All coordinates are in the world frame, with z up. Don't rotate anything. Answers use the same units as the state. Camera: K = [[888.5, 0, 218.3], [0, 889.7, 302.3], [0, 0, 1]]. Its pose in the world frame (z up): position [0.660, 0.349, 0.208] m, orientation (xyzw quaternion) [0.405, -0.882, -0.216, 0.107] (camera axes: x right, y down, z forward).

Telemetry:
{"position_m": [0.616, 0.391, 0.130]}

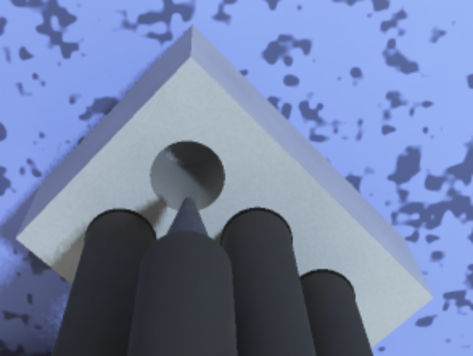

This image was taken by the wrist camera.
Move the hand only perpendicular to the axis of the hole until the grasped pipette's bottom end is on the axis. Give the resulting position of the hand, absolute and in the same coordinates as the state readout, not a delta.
[0.616, 0.392, 0.130]

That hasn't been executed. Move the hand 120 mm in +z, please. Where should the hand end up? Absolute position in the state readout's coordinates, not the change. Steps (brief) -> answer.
Now at [0.616, 0.391, 0.130]
Move by [0.000, 0.000, 0.120]
x: 0.616 + 0.000 = 0.616
y: 0.391 + 0.000 = 0.391
z: 0.130 + 0.120 = 0.250
Answer: [0.616, 0.391, 0.250]
